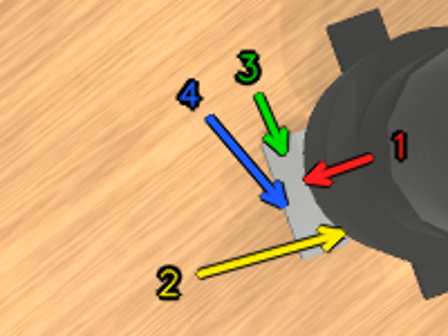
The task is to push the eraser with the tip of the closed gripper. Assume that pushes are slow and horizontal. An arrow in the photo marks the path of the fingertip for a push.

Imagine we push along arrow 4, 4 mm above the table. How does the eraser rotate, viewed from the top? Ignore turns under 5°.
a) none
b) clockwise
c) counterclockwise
a
